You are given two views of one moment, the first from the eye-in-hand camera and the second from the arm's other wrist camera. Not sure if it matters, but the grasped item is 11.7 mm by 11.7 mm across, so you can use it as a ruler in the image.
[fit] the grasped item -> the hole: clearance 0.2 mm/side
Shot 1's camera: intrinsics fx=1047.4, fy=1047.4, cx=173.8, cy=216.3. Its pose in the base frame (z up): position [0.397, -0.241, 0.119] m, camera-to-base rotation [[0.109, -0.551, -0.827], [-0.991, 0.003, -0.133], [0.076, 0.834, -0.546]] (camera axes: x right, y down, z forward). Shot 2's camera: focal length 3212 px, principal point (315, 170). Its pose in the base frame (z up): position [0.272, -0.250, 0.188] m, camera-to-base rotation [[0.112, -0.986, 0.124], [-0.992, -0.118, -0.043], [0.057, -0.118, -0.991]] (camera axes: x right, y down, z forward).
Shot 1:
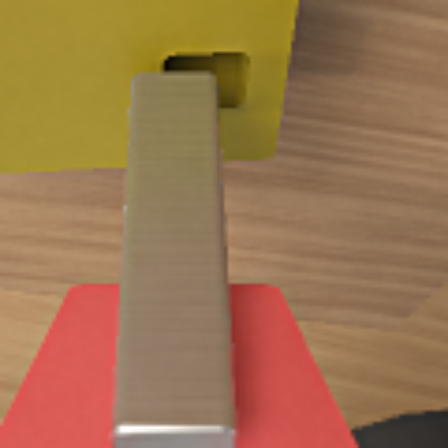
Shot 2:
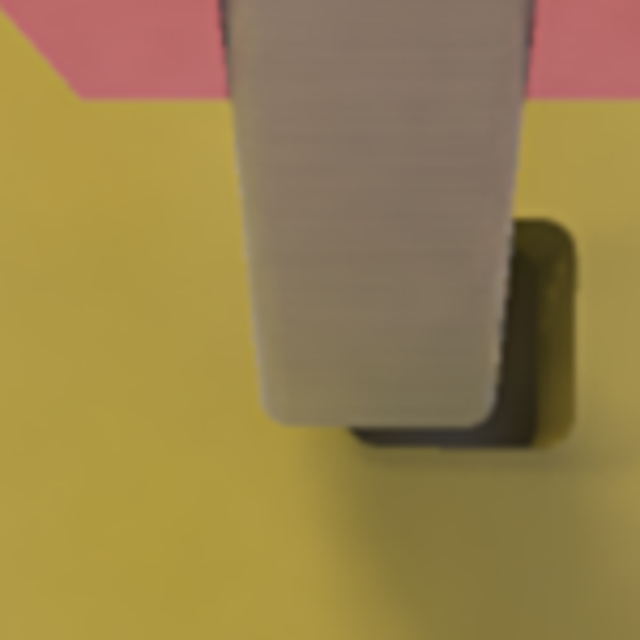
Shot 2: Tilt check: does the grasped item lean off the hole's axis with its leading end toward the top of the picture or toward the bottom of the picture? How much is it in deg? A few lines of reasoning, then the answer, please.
Leading end at (377, 320)
30 mm back along its center line: (377, 66)
If it were straight, that would be at (432, 268)
The difference has a component of 205.4 px toward the top of the picture
At about 23.83 px/mm, that's 205.4 / 23.83 = 8.6 mm
Its back end leans asin(8.6 / 30) = 17° that way, so its leading end points toward the bottom of the picture
Answer: 17° down

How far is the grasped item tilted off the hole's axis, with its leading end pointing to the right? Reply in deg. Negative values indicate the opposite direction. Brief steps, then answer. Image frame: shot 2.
Leading end at (377, 320)
30 mm back along its center line: (377, 66)
If it were straight, that would be at (432, 268)
The difference has a component of 51.7 px to the left
At about 23.93 px/mm, that's 51.7 / 23.93 = 2.2 mm
Its back end leans asin(2.2 / 30) = 4° that way, so its leading end points to the right
Answer: +4

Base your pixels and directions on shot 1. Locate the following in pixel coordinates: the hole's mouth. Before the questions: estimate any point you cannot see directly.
(204, 82)

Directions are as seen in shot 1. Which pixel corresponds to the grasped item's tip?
(174, 106)

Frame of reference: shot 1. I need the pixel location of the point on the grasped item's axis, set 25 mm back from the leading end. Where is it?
(174, 223)

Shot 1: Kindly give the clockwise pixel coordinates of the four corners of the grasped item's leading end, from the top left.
(134, 73), (214, 73), (212, 138), (136, 138)

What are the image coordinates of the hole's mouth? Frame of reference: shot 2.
(460, 332)

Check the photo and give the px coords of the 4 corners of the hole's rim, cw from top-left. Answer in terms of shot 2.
(345, 213), (577, 217), (576, 451), (342, 447)

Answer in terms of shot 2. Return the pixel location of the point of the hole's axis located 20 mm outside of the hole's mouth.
(505, 302)

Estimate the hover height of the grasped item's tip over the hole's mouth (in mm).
4.2

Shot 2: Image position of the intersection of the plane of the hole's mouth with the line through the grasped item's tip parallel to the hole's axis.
(371, 326)

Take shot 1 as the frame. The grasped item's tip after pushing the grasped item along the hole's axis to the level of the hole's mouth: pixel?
(172, 83)

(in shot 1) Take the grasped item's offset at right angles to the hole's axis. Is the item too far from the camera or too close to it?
Too close to the camera, by 0.7 mm.
